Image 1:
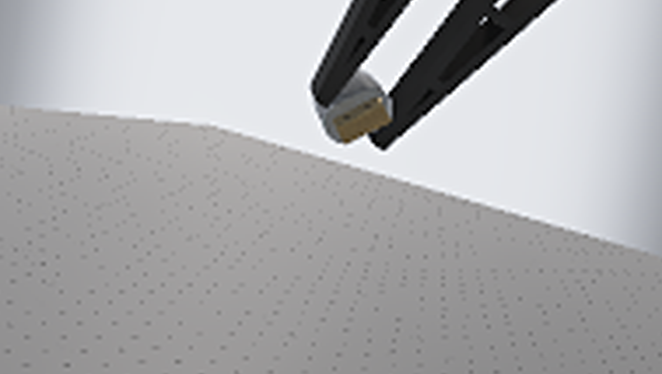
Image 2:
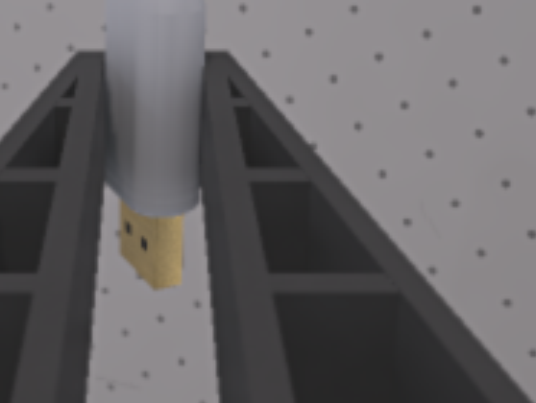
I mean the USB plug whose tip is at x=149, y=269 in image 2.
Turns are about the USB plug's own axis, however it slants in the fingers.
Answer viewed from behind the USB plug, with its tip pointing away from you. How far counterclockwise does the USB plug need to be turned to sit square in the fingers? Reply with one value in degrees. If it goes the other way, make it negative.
-26.0
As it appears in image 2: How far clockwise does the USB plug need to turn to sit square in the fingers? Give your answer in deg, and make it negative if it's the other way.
26.0
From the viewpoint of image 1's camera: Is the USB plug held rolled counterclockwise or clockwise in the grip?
clockwise
